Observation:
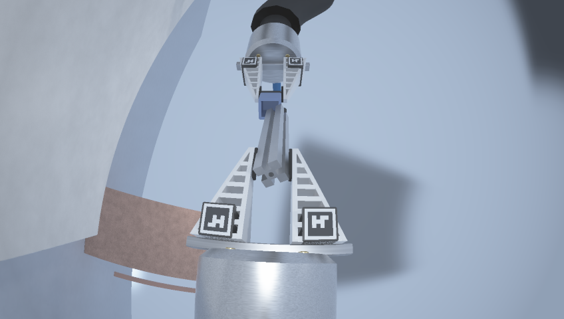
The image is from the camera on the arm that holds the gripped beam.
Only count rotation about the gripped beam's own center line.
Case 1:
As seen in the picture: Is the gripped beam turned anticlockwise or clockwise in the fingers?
Anticlockwise
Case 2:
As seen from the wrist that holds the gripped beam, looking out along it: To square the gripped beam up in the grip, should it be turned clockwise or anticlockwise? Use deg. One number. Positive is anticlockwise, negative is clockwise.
-28
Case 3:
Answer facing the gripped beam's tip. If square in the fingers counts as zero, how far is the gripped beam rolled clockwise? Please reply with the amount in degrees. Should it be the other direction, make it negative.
+28
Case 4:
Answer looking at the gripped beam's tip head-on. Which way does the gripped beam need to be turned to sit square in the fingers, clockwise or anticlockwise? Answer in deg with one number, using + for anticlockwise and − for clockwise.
+28
